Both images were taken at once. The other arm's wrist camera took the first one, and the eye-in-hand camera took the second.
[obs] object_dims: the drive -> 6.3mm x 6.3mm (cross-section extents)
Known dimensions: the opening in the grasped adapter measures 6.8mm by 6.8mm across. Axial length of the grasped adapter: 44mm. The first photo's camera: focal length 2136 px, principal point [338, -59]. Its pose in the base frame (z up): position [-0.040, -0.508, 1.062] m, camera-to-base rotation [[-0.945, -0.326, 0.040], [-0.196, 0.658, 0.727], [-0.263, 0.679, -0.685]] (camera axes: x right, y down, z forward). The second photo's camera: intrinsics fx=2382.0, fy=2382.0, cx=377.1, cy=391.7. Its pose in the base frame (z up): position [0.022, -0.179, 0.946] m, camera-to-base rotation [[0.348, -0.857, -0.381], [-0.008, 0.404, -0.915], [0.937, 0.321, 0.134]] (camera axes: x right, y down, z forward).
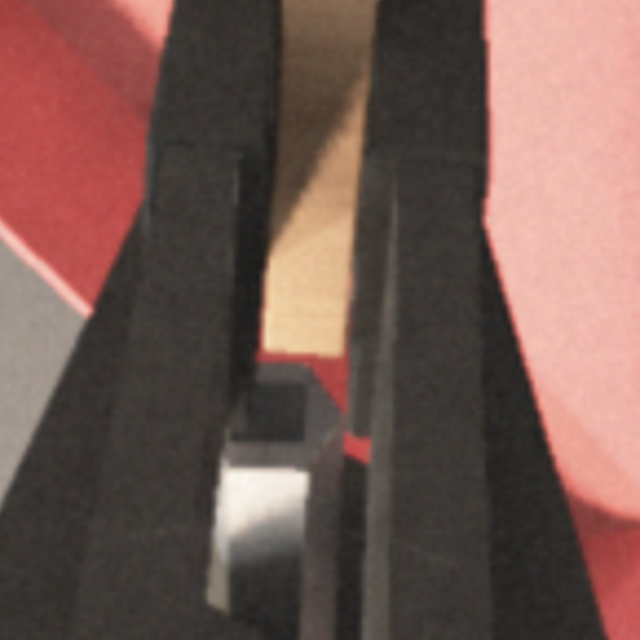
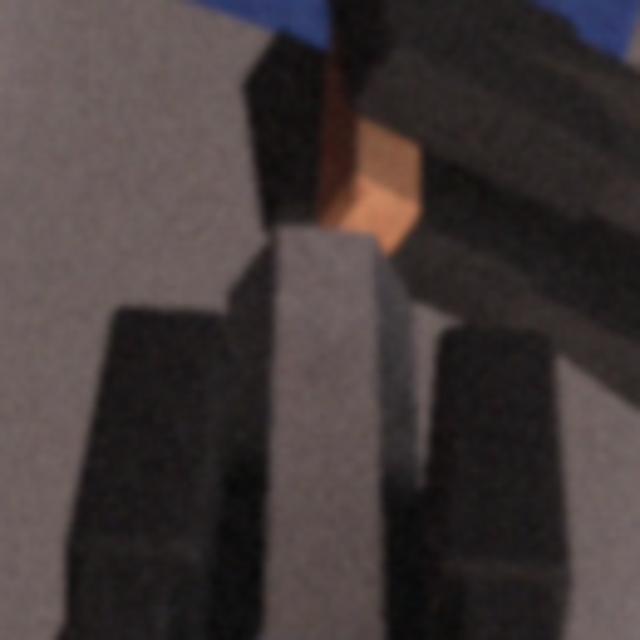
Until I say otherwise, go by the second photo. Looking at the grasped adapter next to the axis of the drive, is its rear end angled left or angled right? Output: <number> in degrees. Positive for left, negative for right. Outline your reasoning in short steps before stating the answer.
Leading end at [320, 293]
30 mm back along its center line: [317, 555]
If it were straight, that would be at [308, 540]
The difference has a component of 9.9 px right
At about 15.7 px/mm, that's 9.9 / 15.7 = 0.6 mm
Its rear end leans asin(0.6 / 30) = 1° that way, so its leading end points left
Final answer: -1
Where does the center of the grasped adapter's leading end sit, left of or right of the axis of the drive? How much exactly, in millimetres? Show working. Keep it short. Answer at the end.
Leading end at [320, 293], drive at [368, 227]
Gap along the axis ≈ 19.3 mm
Pushed straight on, it lands at [326, 169]
Its miss has a component of 43.3 px left
Scale that way ≈ 12.29 px/mm
Offset = 43.3 / 12.29 = 3.5 mm
Final answer: 3.5 mm left
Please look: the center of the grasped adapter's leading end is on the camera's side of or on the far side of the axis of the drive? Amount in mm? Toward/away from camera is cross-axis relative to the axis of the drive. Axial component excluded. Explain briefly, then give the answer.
The second photo: leading end at [320, 293], drive at [368, 227]
The first photo: leading end at [268, 412], drive at [305, 330]
Let g be the gap along the axis, d the offset away from the second photo's camera, and s the offset to the right in the second photo
s ≈ -3.5 mm
In the second photo it looks 5.0 mm out along the axis: 0.5 g + 0.87 d + 0.02 s = 5.0
In the first photo it looks -2.7 mm across the axis (right is positive): 0.86 d - 0.5 s = -2.7
Solving: g = 19.1 mm, d = -5.2 mm
Final answer: 5.2 mm to the camera's side
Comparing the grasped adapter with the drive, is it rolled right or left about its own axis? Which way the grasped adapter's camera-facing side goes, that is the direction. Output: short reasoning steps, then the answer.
Across its leading end, its midline runs from [253, 255] to [386, 331]
Matched to the drive, that would run from [251, 258] to [388, 328]
So it's rolled about 3° right
Final answer: Right
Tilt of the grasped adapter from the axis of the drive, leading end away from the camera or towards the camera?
Towards
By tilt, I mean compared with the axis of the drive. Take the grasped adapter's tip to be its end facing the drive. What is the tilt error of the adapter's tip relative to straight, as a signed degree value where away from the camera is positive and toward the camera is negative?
-2°
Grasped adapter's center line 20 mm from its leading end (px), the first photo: [265, 546]
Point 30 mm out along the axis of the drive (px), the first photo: [290, 539]
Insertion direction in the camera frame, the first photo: [0.06, -0.74, -0.67]
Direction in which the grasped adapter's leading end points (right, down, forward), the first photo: [0.03, -0.77, -0.64]
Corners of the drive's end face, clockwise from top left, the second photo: [358, 188], [411, 218], [377, 264], [324, 235]
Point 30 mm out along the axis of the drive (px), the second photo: [364, 436]
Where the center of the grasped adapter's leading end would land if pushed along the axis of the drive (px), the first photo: [276, 272]
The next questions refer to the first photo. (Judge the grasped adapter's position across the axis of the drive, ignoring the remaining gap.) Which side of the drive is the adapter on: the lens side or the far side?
the far side
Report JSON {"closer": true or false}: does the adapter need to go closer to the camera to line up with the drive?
{"closer": true}
